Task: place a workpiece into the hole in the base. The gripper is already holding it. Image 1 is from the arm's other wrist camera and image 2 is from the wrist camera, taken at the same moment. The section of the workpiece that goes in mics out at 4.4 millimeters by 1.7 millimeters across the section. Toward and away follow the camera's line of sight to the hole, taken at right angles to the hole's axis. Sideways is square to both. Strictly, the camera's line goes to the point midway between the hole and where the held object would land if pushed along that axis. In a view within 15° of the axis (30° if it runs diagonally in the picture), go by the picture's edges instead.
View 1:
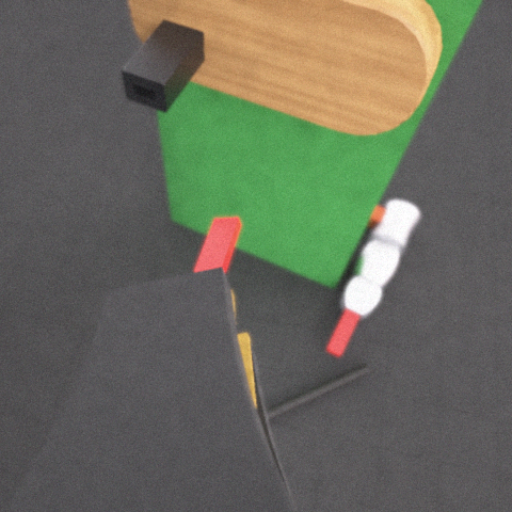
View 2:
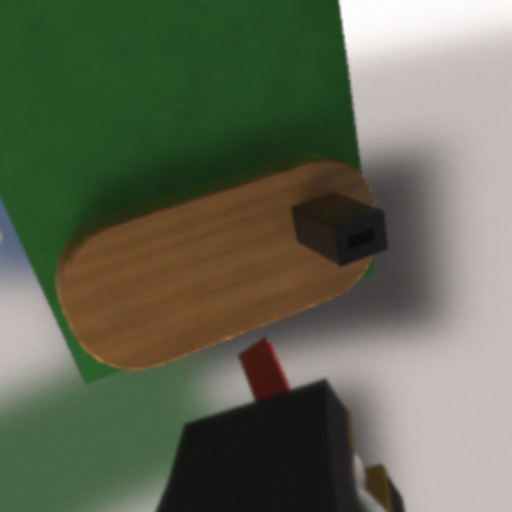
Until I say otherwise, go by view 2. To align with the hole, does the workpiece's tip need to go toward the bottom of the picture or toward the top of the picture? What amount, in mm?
6 mm up
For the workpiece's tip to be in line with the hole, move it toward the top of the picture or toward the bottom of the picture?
up
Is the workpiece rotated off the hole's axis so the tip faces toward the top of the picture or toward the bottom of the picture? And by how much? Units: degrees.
11° up
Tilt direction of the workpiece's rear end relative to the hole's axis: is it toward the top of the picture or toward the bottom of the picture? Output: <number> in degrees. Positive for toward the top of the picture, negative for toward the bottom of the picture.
-11
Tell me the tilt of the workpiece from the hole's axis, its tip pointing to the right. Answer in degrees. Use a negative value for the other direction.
9
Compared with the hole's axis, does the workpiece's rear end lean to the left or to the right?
left
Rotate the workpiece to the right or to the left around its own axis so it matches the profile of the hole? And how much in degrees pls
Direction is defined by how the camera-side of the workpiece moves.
22° right
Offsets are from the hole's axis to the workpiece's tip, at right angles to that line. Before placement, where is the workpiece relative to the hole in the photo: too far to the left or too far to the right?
It's too far to the left.
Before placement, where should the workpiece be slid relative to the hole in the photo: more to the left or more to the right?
It should be slid more to the right.
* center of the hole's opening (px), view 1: [144, 92]
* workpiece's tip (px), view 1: [228, 221]
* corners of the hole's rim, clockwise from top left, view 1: [132, 83], [154, 91], [155, 100], [134, 93]
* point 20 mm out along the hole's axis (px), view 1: [89, 163]
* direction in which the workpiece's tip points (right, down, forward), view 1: [0.30, -0.79, 0.54]
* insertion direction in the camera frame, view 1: [0.47, -0.81, 0.36]
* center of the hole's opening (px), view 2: [361, 238]
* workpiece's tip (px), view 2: [254, 349]
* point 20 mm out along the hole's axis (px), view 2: [432, 271]
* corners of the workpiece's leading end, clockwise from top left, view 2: [237, 354], [265, 335], [271, 344], [244, 362]
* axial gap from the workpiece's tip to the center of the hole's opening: 21 mm
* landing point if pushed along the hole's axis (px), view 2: [205, 300]
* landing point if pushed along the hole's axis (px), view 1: [277, 136]
